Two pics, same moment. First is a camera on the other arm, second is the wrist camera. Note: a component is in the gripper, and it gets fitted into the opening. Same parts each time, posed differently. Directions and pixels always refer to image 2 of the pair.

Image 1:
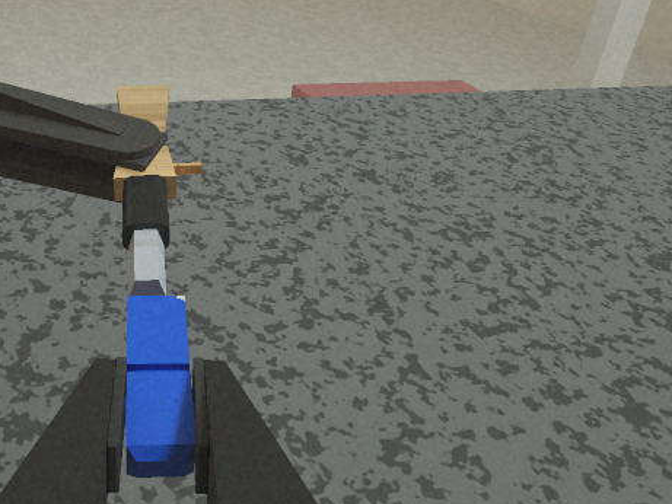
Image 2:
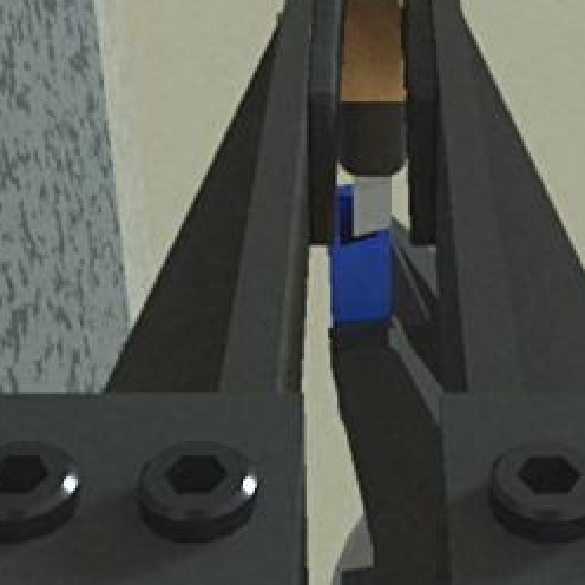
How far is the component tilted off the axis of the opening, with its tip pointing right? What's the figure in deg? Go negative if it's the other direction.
0
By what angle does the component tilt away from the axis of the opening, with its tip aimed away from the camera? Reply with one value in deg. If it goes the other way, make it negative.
0
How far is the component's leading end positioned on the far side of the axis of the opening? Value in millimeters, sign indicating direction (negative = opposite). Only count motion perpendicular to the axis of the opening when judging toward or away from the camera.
-1
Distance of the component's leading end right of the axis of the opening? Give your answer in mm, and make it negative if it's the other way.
2
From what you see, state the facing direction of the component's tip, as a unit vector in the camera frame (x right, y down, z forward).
[0.00, 0.63, 0.78]
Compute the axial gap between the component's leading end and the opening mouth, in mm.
4 mm

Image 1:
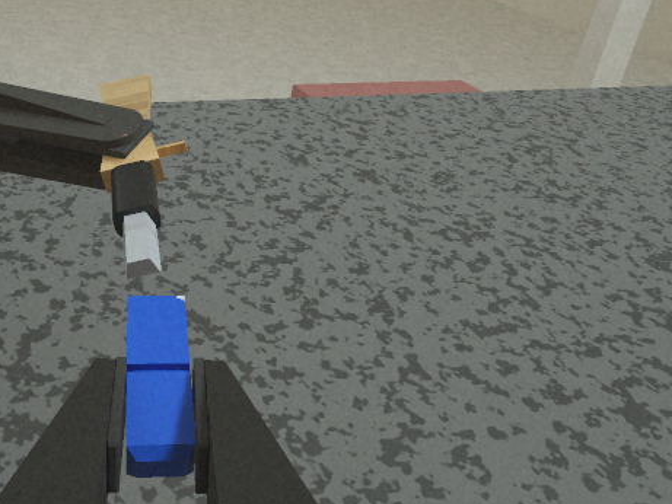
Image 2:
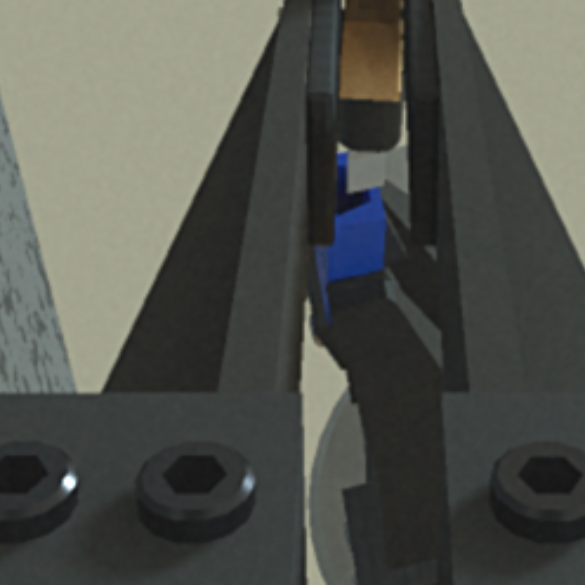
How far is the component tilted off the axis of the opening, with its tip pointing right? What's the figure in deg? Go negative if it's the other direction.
0
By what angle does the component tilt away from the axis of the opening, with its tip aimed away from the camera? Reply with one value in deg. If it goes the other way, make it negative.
3
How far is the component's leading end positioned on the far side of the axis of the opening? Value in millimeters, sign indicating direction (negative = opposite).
-2
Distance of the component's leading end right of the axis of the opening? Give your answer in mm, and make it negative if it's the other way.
2
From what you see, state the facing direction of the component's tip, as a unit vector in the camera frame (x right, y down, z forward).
[-0.02, 0.49, 0.87]
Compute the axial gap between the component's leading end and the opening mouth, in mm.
9 mm
